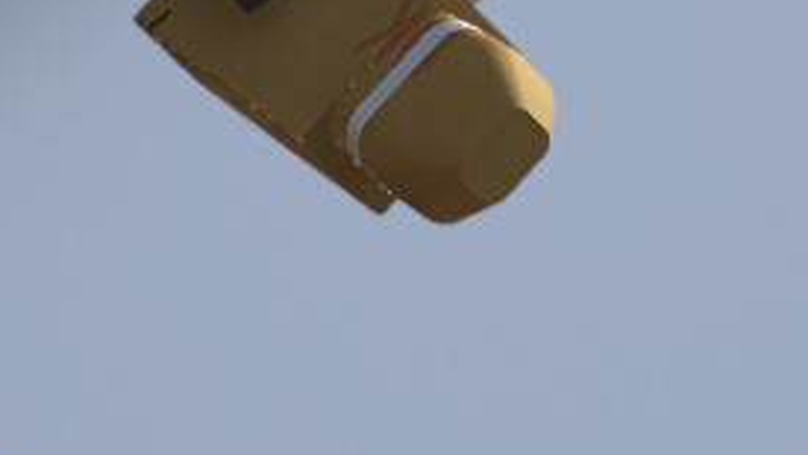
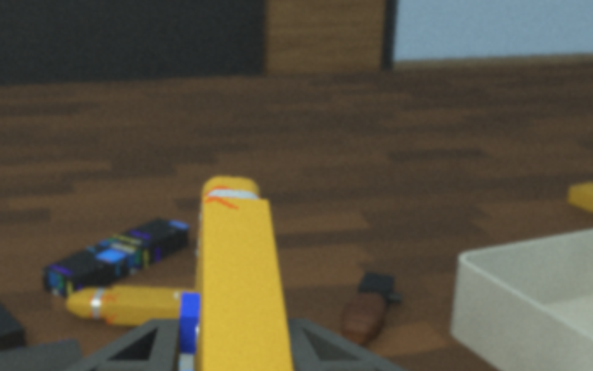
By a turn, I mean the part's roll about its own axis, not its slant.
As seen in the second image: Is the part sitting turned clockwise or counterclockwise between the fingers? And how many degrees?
5 degrees clockwise
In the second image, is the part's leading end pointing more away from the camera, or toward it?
away
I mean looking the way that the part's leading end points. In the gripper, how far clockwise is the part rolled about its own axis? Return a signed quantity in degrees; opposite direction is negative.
5
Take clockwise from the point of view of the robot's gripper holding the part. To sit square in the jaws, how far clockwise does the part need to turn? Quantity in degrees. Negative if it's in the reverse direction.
-5
